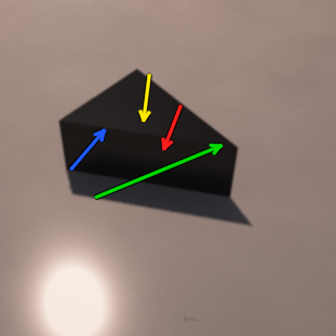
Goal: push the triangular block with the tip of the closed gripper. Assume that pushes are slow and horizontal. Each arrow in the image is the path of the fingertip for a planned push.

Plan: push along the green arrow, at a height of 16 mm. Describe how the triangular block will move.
It slides, and turns counterclockwise by about 30° (seen from above).
